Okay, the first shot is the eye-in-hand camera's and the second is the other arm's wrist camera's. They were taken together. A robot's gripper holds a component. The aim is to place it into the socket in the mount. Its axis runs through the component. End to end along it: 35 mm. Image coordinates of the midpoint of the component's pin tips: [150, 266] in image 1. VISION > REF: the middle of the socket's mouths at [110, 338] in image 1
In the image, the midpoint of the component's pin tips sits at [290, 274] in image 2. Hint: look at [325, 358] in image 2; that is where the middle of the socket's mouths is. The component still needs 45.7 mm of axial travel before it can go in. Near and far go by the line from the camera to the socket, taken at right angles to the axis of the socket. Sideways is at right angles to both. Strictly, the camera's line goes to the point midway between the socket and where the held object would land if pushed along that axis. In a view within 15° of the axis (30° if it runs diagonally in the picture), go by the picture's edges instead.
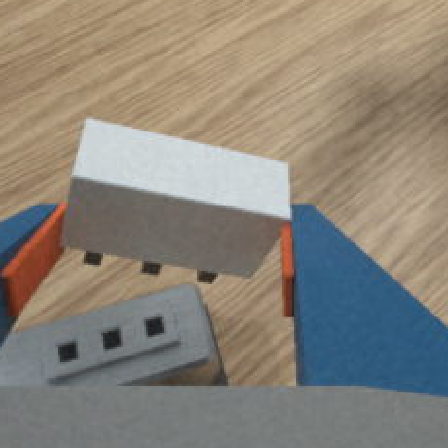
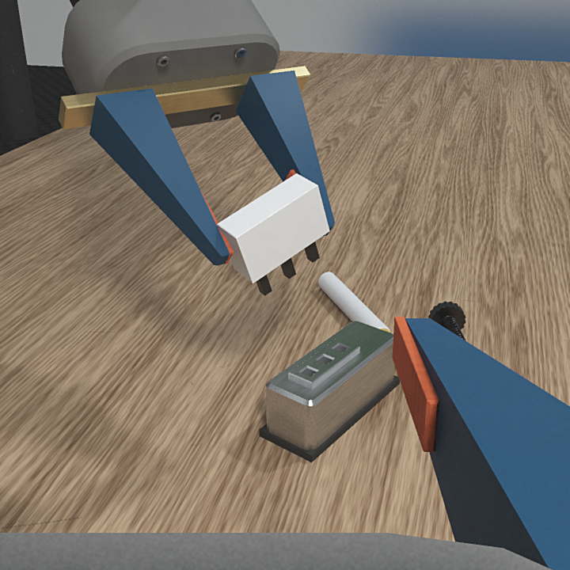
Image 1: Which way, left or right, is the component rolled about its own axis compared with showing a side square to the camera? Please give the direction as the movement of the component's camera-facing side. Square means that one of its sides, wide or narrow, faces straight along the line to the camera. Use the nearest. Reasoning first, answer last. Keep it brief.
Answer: Across its lower end, its midline runs from [84, 256] to [212, 277]
Square to the camera, that would run from [88, 243] to [210, 289]
So it's rolled about 13° right
=> Right
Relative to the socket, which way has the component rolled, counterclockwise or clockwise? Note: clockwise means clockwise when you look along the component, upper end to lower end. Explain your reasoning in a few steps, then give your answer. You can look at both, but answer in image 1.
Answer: Across its lower end, its midline runs from [84, 256] to [212, 277]
Matched to the socket, that would run from [83, 274] to [210, 260]
So it's rolled about 17° clockwise
=> Clockwise
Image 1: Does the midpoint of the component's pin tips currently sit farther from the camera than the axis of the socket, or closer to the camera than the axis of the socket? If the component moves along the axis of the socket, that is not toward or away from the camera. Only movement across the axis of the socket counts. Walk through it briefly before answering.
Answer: Image 1: lower end at [150, 266], socket at [110, 338]
Image 2: lower end at [290, 274], socket at [325, 358]
Let g be the gap along the axis, d the offset away from image 1's camera, and s the offset to the right in image 1
s ≈ 15.7 mm
In image 1 it looks 7.7 mm out along the axis: 0.4 g + 0.91 d - 0.1 s = 7.7
In image 2 it looks 32.4 mm out along the axis: 0.84 g - 0.18 d - 0.51 s = 32.4
Solving: g = 46.0 mm, d = -10.0 mm
=> Closer
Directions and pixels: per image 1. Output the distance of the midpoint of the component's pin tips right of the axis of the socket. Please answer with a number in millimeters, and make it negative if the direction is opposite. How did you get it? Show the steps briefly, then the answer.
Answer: Lower end at [150, 266], socket at [110, 338]
Gap along the axis ≈ 45.7 mm
Pushed straight in, it lands at [178, 338]
Its miss has a component of 59.6 px right
Scale that way ≈ 3.8 px/mm
Offset = 59.6 / 3.8 = 15.7 mm
=> 15.7
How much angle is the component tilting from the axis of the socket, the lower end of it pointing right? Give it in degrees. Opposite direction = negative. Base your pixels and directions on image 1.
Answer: -20
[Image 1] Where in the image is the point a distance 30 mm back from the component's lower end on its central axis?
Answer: [183, 185]
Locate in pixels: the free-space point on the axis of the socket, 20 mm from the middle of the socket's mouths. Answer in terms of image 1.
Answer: [93, 311]
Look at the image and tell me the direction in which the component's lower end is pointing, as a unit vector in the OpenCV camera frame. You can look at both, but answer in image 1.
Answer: [-0.34, 0.59, 0.73]
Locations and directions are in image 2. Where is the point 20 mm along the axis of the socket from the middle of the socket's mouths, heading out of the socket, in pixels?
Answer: [326, 318]
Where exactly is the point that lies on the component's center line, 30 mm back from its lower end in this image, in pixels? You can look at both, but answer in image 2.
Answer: [270, 214]
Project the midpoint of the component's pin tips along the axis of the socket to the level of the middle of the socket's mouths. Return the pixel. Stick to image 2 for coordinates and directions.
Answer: [290, 372]
